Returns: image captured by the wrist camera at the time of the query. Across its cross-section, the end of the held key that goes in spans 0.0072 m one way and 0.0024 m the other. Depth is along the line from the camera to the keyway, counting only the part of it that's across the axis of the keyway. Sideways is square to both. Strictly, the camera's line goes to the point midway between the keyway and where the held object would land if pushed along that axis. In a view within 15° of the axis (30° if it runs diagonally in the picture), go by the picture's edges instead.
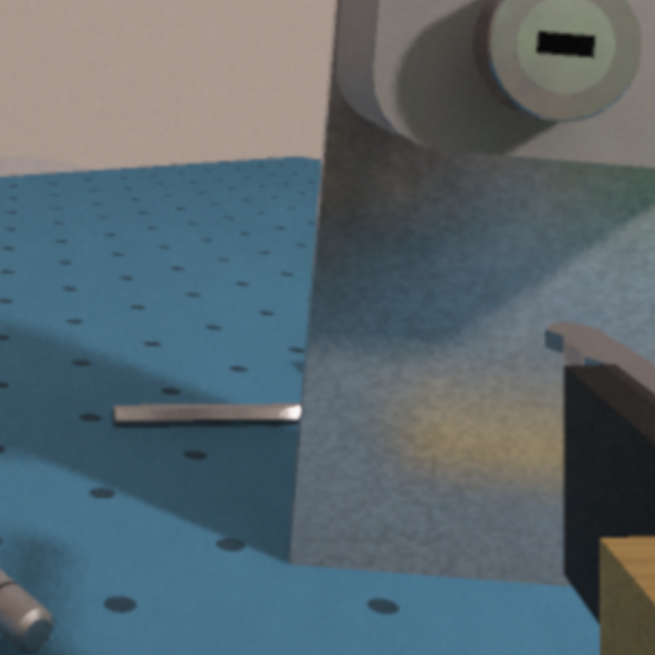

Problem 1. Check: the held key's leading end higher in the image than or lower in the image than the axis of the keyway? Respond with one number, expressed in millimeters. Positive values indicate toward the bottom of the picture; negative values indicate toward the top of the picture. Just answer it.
36
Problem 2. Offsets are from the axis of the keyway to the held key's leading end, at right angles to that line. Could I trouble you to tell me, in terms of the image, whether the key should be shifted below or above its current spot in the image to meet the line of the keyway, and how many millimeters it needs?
Above, 36 mm
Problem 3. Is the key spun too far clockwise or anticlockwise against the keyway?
anticlockwise
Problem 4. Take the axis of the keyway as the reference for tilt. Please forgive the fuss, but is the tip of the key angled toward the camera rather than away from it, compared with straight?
Yes
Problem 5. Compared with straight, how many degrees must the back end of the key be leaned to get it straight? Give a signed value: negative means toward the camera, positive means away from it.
-3.7°
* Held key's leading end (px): (561, 331)
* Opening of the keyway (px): (565, 44)
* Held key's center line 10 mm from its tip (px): (592, 352)
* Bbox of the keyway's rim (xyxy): [535, 30, 595, 58]
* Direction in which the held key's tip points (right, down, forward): [-0.07, -0.03, 1.00]
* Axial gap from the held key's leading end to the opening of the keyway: 1 mm
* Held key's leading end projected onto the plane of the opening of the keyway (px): (558, 329)
